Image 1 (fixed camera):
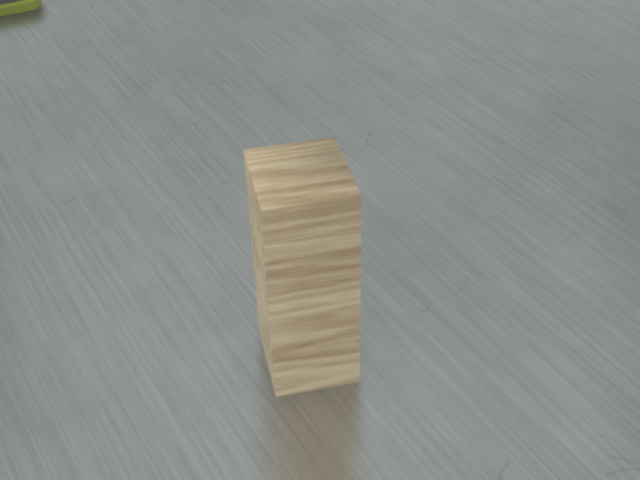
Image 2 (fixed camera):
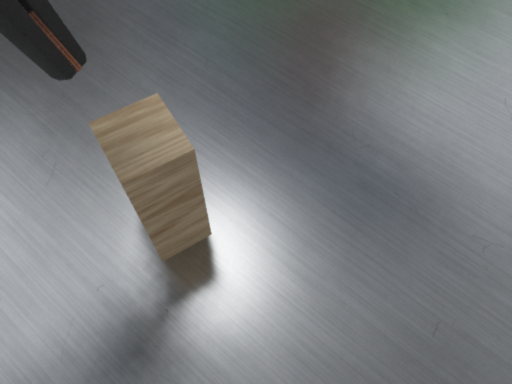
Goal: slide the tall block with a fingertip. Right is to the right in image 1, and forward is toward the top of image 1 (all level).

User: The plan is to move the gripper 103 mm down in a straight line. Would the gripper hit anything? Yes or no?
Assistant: Yes
